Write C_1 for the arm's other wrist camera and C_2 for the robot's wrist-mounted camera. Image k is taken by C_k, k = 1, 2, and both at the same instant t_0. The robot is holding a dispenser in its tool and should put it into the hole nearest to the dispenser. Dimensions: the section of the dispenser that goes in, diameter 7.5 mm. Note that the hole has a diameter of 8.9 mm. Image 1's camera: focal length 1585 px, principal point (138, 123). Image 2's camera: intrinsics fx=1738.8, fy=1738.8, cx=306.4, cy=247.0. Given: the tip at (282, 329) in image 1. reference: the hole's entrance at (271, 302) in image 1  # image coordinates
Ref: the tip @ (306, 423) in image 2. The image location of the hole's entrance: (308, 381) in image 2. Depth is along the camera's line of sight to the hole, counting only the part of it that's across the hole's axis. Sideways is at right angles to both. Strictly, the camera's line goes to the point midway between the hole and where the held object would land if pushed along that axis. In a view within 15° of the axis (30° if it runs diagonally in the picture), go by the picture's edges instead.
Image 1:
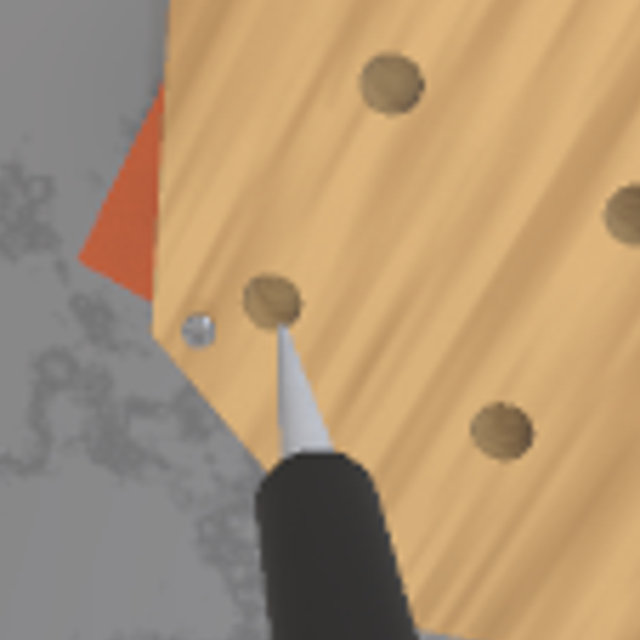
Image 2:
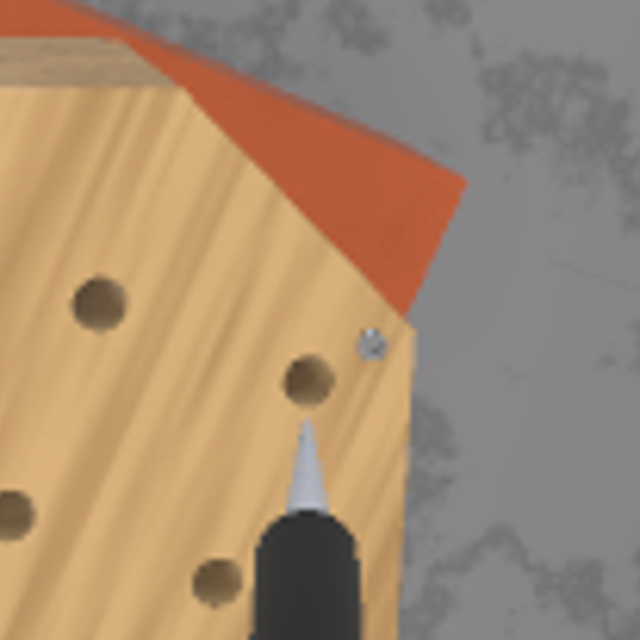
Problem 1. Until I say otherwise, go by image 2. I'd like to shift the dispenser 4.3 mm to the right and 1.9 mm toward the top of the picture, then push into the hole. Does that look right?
Not yet. Swing the dispenser's back end 15° to the right, pivoting on its tip. Then make that move, and slide it straight in.
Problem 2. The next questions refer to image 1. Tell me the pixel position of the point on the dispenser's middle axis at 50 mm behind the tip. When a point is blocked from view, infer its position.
(317, 508)
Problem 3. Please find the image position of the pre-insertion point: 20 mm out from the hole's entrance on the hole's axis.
(241, 354)
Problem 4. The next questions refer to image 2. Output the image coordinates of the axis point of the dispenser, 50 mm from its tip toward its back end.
(306, 559)
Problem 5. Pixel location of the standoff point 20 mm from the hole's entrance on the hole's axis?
(343, 422)
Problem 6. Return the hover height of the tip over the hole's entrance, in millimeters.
14.3 mm
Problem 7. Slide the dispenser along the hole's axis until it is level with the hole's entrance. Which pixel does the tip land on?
(283, 394)
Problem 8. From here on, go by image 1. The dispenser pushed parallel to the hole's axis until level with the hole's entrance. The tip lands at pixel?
(301, 293)
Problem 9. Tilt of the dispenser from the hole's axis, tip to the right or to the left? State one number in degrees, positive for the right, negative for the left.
-14
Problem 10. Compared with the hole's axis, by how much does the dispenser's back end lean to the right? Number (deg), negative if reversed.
14
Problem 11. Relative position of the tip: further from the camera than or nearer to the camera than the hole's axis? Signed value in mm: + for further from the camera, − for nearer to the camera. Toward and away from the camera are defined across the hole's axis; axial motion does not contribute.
-3.6
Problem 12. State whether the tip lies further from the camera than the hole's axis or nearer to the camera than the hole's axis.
nearer
